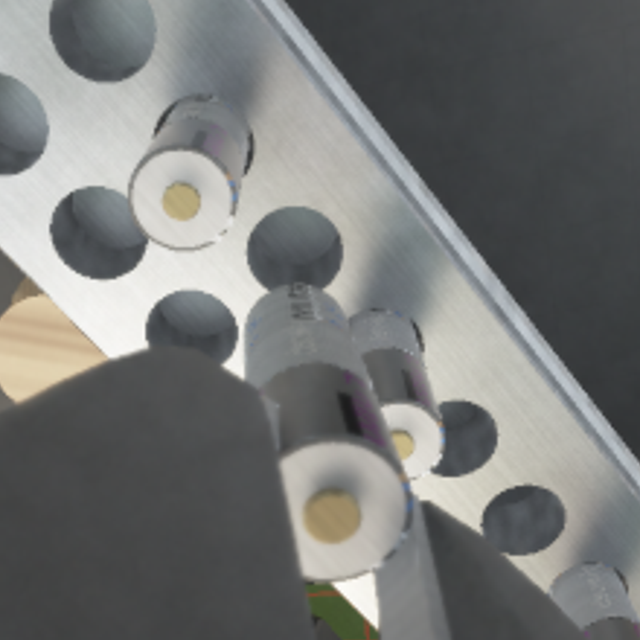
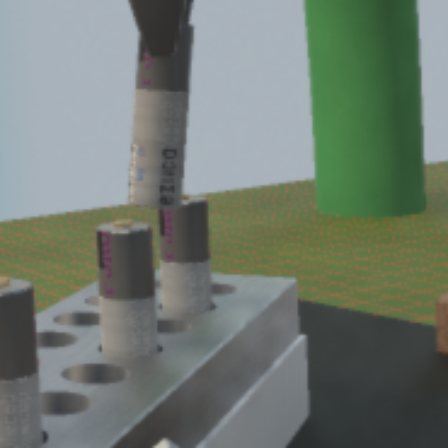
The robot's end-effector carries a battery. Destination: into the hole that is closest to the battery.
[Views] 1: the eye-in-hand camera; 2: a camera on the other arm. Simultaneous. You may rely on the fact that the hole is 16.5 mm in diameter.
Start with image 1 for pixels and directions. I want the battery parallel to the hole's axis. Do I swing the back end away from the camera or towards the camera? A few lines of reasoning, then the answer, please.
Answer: If it were straight, the battery would be seen about 23° from end-on
It's seen about 18° from end-on
Its back end leans 23 - 18 = 5° towards the camera, so its tip points away from the camera
Answer: Away

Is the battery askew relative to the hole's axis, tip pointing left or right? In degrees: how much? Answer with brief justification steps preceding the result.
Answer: Tip at (296, 334)
50 mm back along its center line: (330, 512)
If it were straight, that would be at (298, 564)
The difference has a component of 32.2 px right
At about 11.7 px/mm, that's 32.2 / 11.7 = 2.8 mm
Its back end leans asin(2.8 / 50) = 3° that way, so its tip points left
Answer: Left, 3 degrees

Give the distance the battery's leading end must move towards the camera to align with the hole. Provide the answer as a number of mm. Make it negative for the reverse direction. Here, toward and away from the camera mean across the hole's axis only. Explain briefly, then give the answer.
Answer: Image 1: tip at (296, 334), hole at (294, 253)
Image 2: tip at (154, 204), hole at (160, 326)
Let g be the gap along the axis, d the offset away from image 1's camera, and s the offset to the right in image 1
s ≈ 0.0 mm
In image 1 it looks 10.9 mm out along the axis: 0.32 g + 0.95 d = 10.9
In image 2 it looks 33.4 mm out along the axis: 0.96 g - 0.14 d - 0.22 s = 33.4
Solving: g = 34.8 mm, d = -0.2 mm
Answer: -0.2
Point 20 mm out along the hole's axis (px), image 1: (295, 295)
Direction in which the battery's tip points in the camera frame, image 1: [-0.05, -0.32, 0.95]
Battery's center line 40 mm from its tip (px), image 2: (164, 60)
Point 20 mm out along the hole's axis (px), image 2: (156, 256)
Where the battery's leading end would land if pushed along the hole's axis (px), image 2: (160, 326)
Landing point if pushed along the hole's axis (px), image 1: (294, 252)
